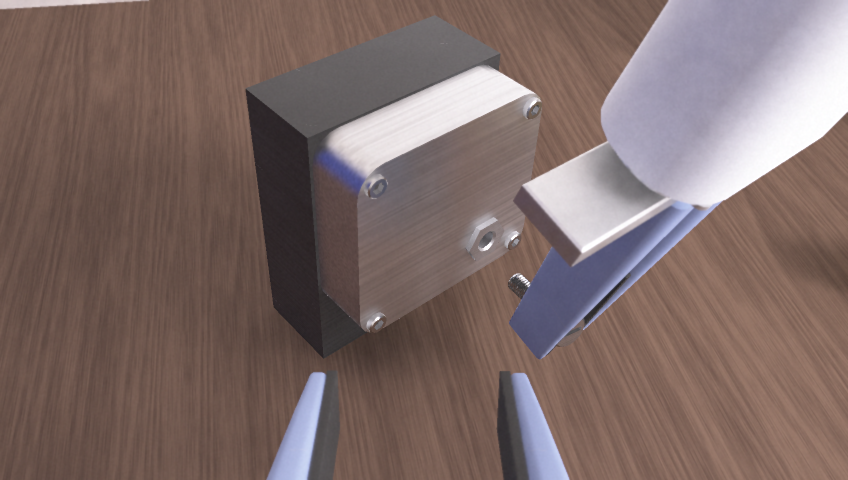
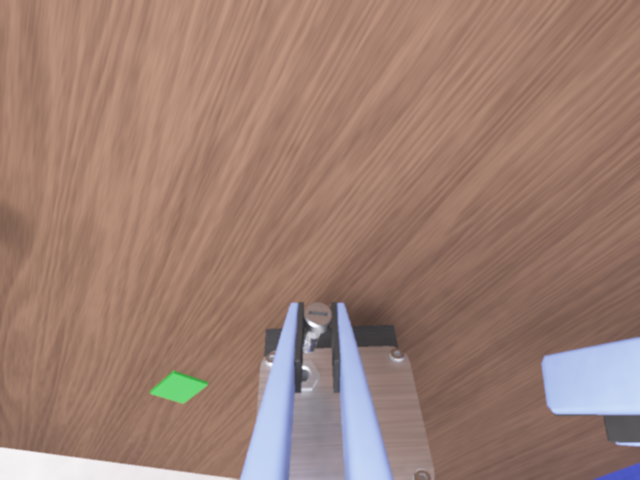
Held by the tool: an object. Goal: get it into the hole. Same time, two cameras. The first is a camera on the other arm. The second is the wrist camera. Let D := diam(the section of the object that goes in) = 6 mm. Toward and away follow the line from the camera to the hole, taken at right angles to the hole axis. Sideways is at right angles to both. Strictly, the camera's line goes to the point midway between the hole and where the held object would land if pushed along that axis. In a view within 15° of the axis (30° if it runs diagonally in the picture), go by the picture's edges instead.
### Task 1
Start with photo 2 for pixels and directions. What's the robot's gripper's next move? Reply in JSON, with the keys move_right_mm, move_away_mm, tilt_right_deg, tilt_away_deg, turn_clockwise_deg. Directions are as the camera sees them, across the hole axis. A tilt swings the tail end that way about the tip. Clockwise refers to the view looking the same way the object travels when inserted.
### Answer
{"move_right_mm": -2.9, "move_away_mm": -3.7, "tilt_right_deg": -9, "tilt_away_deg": 5, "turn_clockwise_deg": 0}

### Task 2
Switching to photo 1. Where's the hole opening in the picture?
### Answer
(487, 241)

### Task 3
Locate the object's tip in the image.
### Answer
(515, 280)

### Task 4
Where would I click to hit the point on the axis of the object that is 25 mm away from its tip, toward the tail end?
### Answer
(566, 328)

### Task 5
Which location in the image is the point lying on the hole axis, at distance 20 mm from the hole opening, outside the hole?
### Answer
(532, 275)

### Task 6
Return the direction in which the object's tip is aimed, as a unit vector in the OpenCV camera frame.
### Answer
[-0.52, -0.53, 0.67]

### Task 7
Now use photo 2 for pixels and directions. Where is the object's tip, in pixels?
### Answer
(308, 347)

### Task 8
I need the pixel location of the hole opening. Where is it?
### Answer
(302, 374)

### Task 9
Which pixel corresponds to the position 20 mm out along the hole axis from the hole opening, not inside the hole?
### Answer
(301, 349)

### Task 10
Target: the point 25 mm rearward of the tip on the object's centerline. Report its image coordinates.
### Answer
(318, 316)

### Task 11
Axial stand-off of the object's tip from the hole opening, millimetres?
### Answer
15.7 mm

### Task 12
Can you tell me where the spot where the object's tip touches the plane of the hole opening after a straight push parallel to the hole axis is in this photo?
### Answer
(308, 366)

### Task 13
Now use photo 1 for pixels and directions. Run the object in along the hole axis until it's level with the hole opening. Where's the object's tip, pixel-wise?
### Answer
(480, 253)

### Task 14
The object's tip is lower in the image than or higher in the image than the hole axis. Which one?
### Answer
Lower

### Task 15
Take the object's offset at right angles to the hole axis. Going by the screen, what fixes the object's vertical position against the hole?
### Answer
Bring it higher

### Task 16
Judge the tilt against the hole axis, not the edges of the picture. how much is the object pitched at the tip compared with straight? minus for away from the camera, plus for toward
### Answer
-10°

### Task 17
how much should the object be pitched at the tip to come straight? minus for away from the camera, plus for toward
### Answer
+10°
